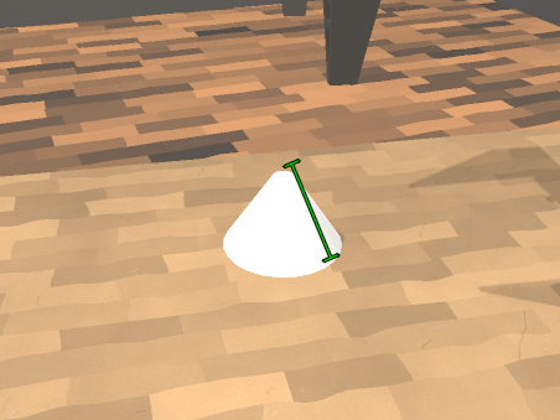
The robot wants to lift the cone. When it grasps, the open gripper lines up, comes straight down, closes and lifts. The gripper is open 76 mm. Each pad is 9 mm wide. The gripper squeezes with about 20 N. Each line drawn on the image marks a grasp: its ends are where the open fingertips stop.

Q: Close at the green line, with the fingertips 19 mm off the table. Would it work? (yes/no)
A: no
